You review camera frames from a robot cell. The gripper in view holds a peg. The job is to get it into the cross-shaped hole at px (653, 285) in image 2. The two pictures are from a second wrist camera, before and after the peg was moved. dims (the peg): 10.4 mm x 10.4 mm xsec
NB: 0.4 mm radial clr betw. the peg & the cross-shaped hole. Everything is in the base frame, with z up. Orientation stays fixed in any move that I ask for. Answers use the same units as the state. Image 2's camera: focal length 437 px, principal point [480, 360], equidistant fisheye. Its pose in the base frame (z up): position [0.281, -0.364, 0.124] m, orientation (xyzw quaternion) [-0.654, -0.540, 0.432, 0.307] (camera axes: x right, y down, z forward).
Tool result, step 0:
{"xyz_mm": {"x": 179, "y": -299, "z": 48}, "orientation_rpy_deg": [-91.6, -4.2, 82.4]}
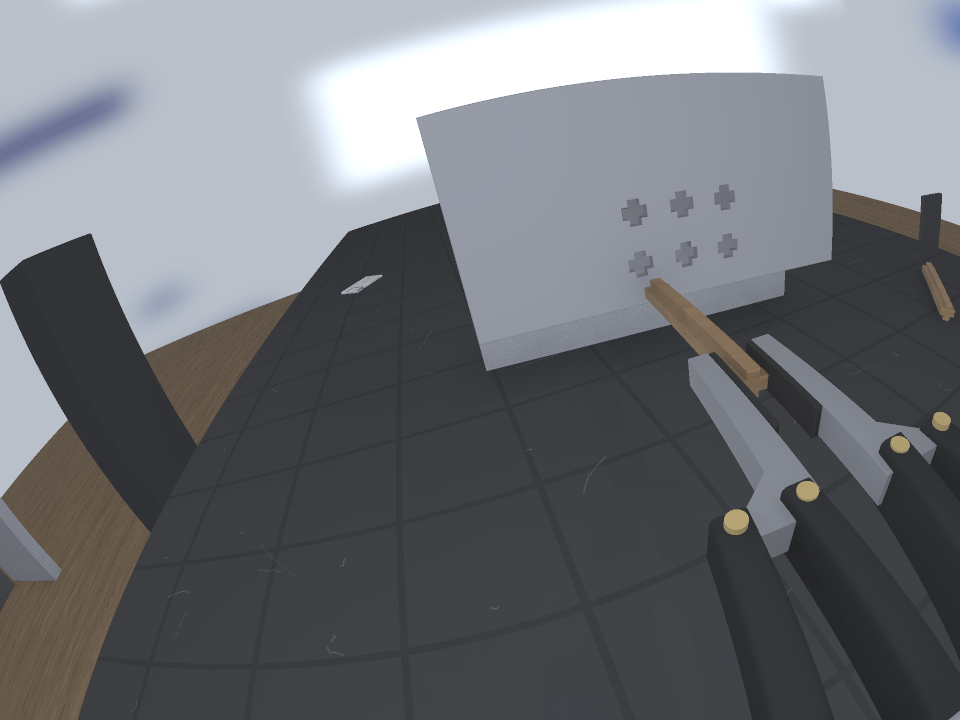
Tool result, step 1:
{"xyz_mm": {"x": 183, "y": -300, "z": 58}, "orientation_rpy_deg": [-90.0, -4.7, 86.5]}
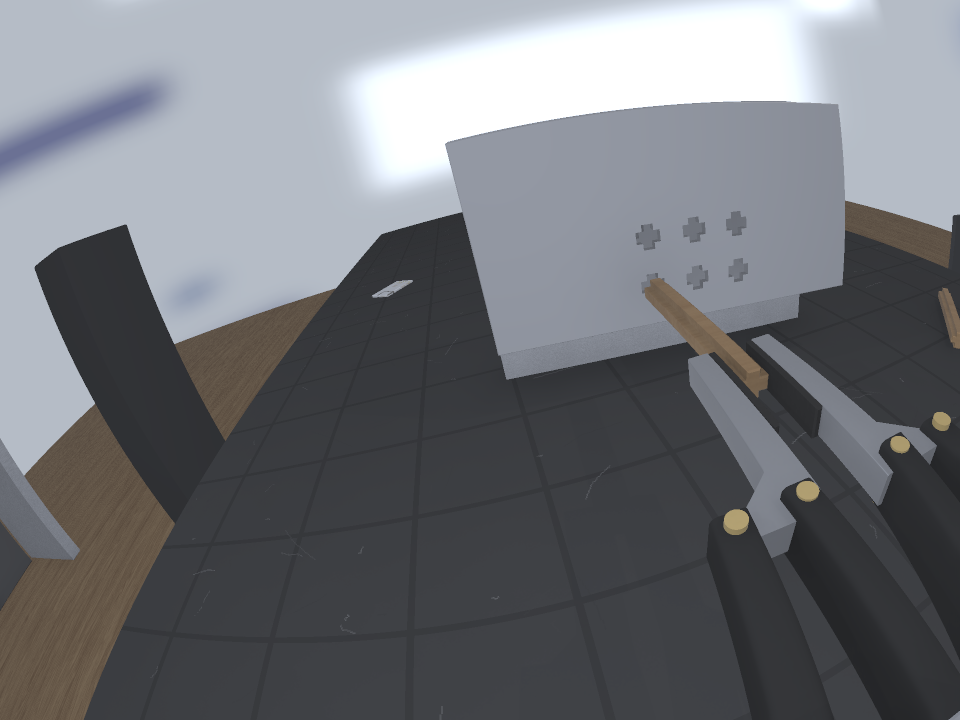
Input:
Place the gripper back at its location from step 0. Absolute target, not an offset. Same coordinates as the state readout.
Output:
{"x": 179, "y": -299, "z": 48}
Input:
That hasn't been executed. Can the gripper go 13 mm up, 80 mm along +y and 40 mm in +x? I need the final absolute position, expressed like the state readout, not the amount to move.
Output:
{"x": 223, "y": -220, "z": 71}
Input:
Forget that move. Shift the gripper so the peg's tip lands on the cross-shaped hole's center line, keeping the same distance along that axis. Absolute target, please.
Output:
{"x": 183, "y": -298, "z": 57}
